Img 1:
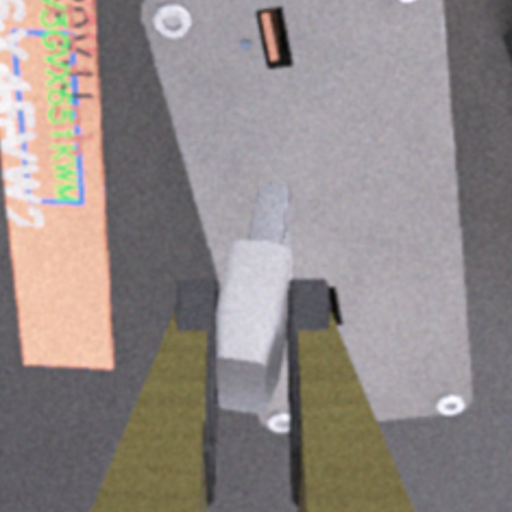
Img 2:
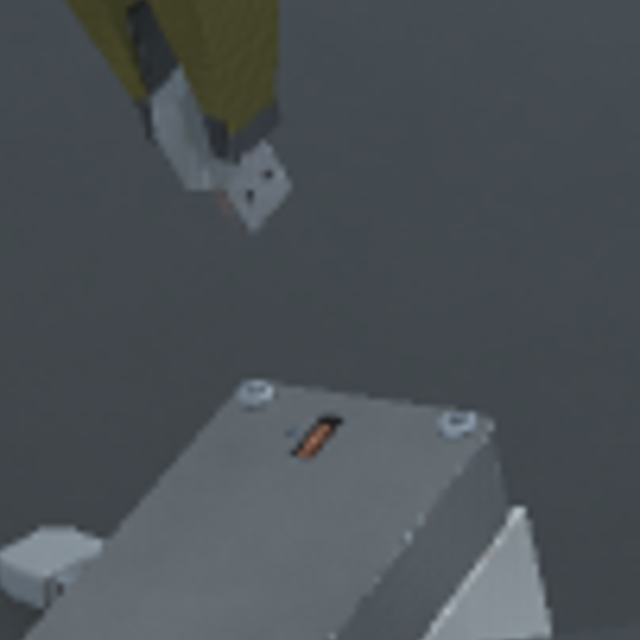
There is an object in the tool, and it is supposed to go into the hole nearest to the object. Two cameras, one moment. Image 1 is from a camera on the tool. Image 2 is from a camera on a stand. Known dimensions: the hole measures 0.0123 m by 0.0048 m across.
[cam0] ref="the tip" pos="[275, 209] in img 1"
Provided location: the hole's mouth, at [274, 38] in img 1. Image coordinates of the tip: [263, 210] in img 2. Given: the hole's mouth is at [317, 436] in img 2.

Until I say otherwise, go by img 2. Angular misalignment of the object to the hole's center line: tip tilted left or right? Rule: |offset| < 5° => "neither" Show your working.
Tip at [263, 210]
10 mm back along its center line: [237, 165]
If it were straight, that would be at [251, 159]
The difference has a component of 15.0 px left
At about 6.04 px/mm, that's 15.0 / 6.04 = 2.5 mm
Its tail end leans asin(2.5 / 10) = 14° that way, so its tip points right
Answer: right
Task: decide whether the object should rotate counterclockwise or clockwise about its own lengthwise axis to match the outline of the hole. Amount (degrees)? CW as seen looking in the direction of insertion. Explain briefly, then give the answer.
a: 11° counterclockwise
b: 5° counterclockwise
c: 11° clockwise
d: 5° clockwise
Across its tip, its midline runs from [243, 234] to [284, 186]
Matched to the hole, that would run from [248, 235] to [279, 186]
So it's rolled about 11° clockwise
Answer: a
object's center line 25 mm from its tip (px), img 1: [247, 357]
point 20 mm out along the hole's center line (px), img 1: [275, 105]
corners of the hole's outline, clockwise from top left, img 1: [254, 10], [282, 6], [294, 66], [267, 70]
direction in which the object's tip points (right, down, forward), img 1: [0.16, -0.81, 0.56]
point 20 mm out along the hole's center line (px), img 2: [294, 339]
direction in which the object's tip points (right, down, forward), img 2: [0.43, 0.80, 0.43]
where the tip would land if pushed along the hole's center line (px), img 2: [317, 436]
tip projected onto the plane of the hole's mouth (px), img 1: [274, 38]
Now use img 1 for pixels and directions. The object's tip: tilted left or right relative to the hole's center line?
right
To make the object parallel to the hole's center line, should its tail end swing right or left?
right
